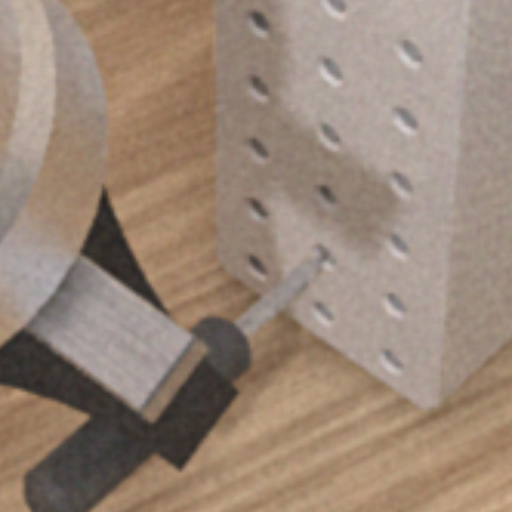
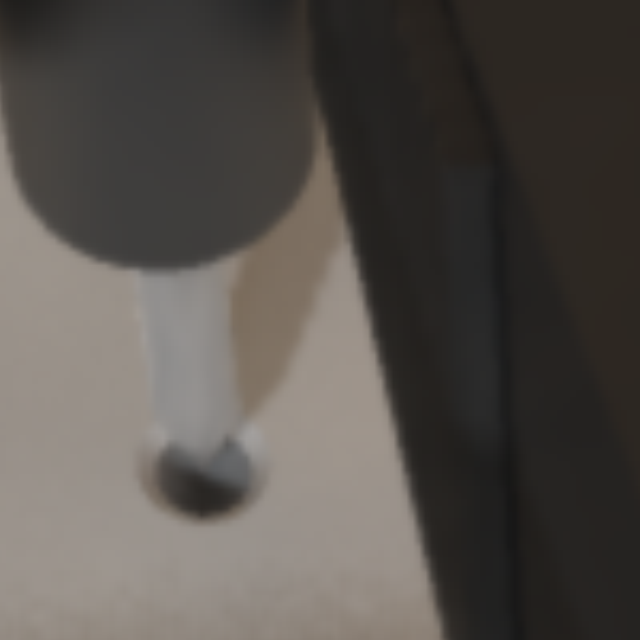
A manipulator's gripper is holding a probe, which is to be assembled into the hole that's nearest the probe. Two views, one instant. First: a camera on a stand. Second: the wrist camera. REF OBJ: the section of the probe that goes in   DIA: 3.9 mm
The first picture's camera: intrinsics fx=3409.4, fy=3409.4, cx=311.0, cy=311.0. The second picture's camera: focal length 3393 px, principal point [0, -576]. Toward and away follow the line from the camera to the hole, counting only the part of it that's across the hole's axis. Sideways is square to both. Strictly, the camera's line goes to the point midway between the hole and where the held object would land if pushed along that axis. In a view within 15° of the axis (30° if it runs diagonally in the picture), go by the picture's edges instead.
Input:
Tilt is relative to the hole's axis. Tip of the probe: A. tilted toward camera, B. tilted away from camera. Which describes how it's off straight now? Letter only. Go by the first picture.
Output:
B
